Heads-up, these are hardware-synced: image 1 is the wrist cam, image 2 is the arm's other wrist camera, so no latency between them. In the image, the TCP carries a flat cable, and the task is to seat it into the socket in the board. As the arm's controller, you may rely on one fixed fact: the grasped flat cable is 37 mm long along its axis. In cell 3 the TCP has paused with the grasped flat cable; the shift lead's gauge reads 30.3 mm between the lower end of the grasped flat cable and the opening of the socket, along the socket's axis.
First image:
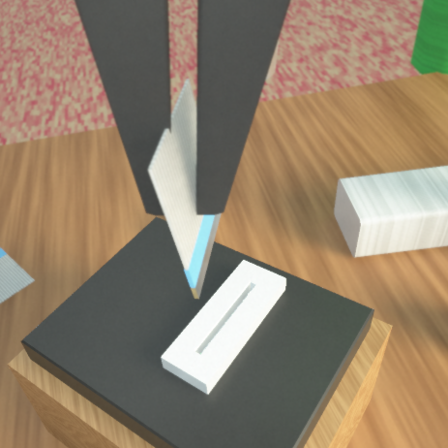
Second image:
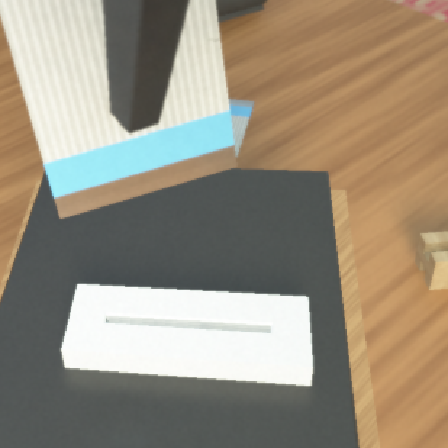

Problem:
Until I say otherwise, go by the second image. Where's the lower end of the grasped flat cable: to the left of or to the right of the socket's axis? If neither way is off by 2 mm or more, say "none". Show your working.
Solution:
Bottom at (148, 190), socket at (187, 322)
Gap along the axis ≈ 30.3 mm
Pushed straight in, it lands at (158, 320)
Its miss has a component of 28.6 px left
Scale that way ≈ 5.71 px/mm
Offset = 28.6 / 5.71 = 5.0 mm
Final answer: Left
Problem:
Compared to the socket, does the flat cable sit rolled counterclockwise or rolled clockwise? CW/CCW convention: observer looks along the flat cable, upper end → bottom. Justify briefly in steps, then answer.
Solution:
Across its bottom, its midline runs from (60, 216) to (234, 165)
Matched to the socket, that would run from (61, 196) to (240, 185)
So it's rolled about 22° counterclockwise
Final answer: Counterclockwise
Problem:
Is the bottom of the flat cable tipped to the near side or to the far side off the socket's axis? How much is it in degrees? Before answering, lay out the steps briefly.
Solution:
Bottom at (148, 190)
10 mm back along its center line: (137, 135)
If it were straight, that would be at (145, 138)
The difference has a component of 3.9 px to the far side
At about 4.19 px/mm, that's 3.9 / 4.19 = 0.9 mm
Its upper end leans asin(0.9 / 10) = 5° that way, so its bottom points to the near side
Final answer: 5° to the near side
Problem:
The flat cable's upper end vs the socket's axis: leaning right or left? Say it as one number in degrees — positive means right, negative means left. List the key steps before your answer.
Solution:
Bottom at (148, 190)
10 mm back along its center line: (137, 135)
If it were straight, that would be at (145, 138)
The difference has a component of 7.7 px left
At about 6.93 px/mm, that's 7.7 / 6.93 = 1.1 mm
Its upper end leans asin(1.1 / 10) = 6° that way, so its bottom points right
Final answer: -6
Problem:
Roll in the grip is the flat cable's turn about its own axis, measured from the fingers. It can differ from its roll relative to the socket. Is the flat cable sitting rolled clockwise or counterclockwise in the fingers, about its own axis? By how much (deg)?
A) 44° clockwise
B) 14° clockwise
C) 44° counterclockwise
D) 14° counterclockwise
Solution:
B
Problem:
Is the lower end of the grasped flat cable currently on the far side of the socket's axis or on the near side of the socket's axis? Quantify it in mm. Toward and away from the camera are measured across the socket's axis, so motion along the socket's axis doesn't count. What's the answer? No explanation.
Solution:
0.8 mm to the far side
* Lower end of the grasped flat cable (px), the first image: (209, 250)
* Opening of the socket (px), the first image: (227, 315)
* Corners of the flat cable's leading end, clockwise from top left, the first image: (218, 208), (222, 208), (199, 298), (194, 297)
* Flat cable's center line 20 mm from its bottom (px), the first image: (190, 187)
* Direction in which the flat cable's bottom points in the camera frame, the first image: [0.22, 0.68, 0.70]
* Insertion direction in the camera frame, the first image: [0.09, 0.73, 0.68]
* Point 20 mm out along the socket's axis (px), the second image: (184, 241)
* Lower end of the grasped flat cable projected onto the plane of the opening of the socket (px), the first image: (216, 327)
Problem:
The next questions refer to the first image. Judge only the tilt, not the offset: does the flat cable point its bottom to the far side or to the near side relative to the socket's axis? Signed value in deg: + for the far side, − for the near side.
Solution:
3
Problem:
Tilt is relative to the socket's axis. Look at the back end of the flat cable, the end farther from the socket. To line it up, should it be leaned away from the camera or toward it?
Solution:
Away
